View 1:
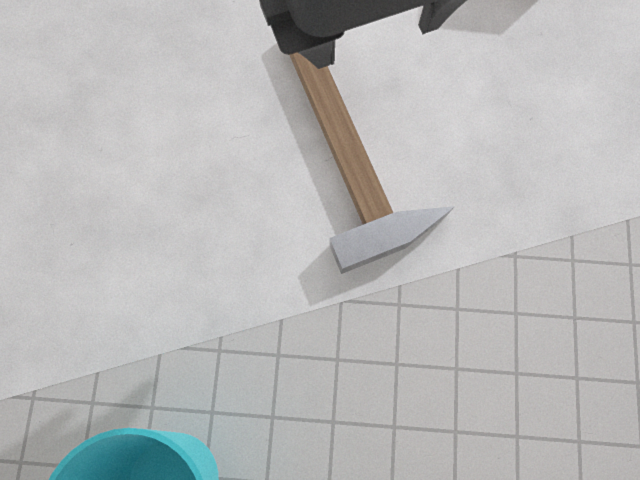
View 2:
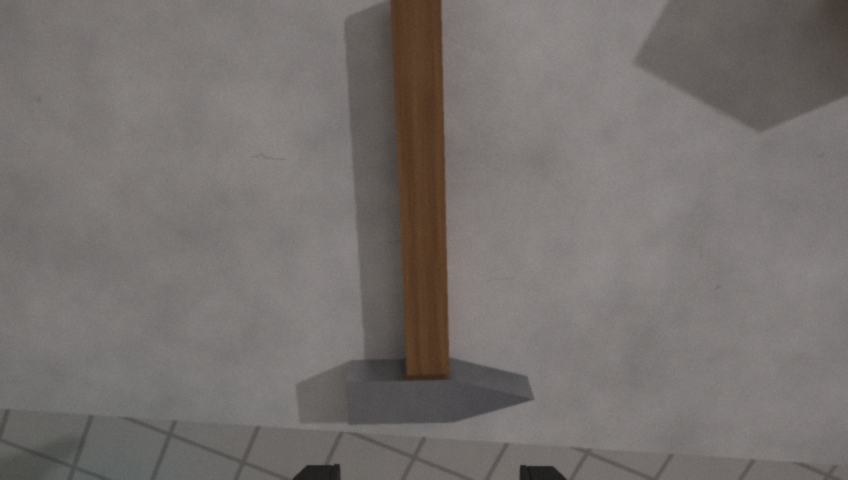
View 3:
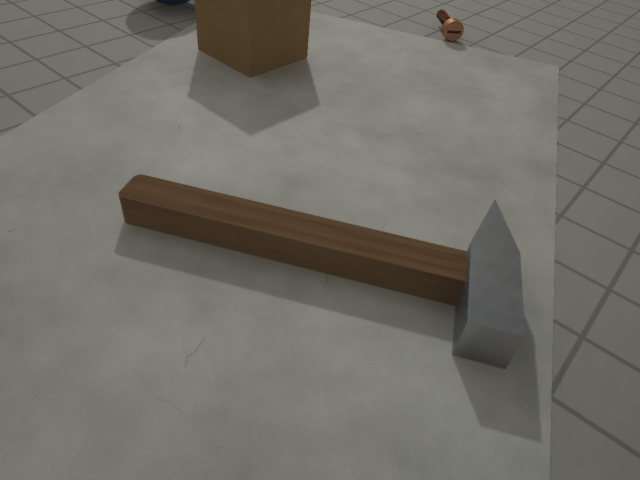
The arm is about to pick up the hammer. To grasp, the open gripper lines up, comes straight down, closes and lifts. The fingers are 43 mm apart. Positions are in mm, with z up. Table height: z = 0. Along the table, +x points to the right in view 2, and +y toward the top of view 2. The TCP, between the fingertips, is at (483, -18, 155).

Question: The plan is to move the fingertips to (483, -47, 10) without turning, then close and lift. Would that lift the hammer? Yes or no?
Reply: Yes
